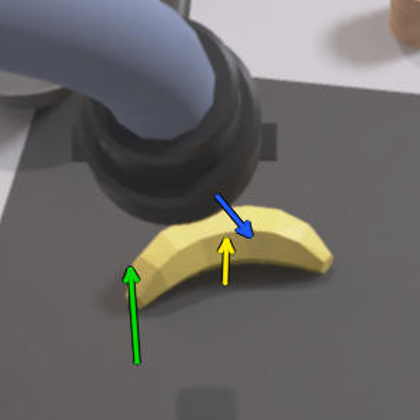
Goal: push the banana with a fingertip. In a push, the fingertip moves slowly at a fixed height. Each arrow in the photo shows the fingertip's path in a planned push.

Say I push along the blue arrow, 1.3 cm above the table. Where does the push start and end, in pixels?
From [217, 196] to [249, 235]

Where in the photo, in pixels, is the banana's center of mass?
[223, 246]

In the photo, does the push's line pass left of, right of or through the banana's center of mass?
Right of it

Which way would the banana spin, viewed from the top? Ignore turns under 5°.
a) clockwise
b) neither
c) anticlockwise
a
